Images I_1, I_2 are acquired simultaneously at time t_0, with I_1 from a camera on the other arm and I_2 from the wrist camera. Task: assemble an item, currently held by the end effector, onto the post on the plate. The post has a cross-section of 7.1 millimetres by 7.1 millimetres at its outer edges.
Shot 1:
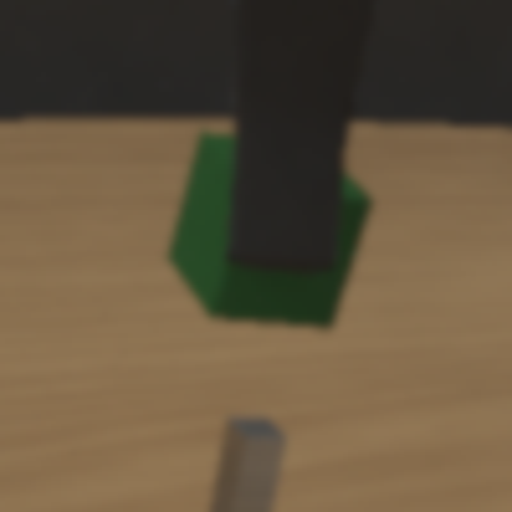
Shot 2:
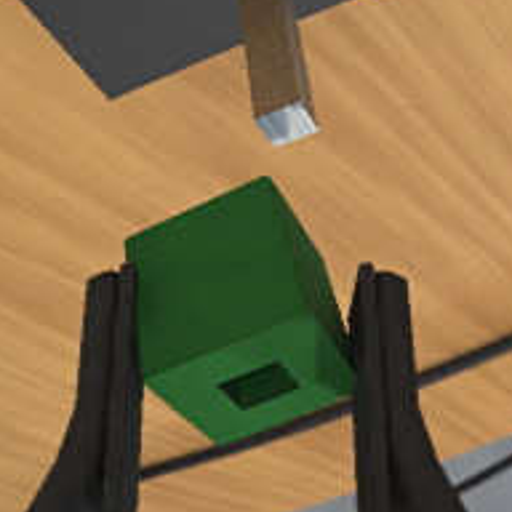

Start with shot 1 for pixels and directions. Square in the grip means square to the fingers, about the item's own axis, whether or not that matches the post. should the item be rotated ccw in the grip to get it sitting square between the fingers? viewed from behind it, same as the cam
no
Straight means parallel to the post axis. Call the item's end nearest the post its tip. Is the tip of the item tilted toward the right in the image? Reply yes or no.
no
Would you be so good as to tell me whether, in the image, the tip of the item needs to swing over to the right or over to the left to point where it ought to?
It needs to swing 6° over to the right.
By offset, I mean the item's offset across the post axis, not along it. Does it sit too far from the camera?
Yes.
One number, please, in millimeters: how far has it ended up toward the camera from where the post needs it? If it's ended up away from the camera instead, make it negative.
-9.8 mm
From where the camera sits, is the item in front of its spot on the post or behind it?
behind
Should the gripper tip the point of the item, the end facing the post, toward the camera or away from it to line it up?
Toward the camera
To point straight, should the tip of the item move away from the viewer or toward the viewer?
toward
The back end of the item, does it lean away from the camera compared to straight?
No
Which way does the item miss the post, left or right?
left
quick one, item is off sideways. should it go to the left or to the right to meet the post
to the right
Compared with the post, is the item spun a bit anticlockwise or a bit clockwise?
clockwise
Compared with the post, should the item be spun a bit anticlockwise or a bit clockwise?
anticlockwise
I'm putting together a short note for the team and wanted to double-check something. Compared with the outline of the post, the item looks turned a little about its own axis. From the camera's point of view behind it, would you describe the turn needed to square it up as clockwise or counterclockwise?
Counterclockwise
